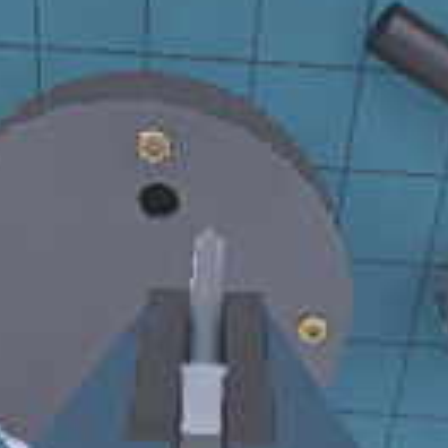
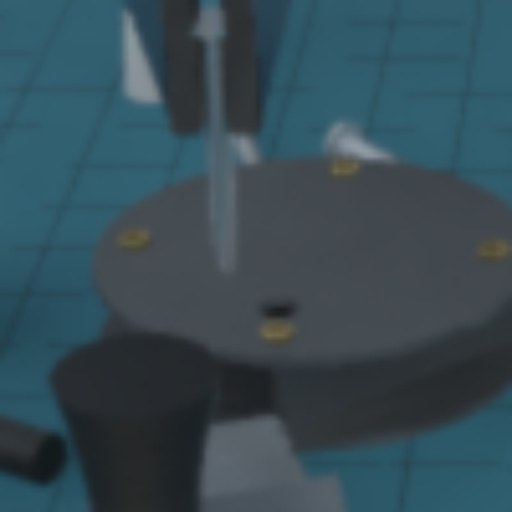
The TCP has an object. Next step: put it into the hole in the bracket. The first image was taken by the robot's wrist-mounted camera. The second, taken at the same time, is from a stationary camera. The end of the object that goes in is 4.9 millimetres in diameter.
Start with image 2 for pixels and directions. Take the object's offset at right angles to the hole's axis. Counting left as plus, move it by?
-10 mm
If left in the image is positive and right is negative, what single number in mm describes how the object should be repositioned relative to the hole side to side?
-10 mm
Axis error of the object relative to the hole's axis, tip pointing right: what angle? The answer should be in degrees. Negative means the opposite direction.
0.2
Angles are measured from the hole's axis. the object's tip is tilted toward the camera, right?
no
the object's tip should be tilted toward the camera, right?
yes
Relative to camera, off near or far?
Far
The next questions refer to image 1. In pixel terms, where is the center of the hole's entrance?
(158, 202)
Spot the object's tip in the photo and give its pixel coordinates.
(209, 227)
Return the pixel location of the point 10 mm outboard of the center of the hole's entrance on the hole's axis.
(154, 225)
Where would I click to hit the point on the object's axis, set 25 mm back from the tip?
(206, 291)
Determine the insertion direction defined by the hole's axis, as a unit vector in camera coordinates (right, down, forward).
[0.02, -0.49, 0.87]
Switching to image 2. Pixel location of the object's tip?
(227, 276)
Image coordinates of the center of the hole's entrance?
(278, 308)
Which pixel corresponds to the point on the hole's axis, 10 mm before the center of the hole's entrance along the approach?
(276, 261)
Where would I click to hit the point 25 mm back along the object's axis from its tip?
(220, 160)
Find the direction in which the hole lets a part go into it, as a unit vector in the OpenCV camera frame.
[0.02, 0.90, 0.44]
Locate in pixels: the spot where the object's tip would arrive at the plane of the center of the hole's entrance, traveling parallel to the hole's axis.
(229, 302)
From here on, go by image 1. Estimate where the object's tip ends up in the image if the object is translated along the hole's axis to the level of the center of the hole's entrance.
(210, 215)
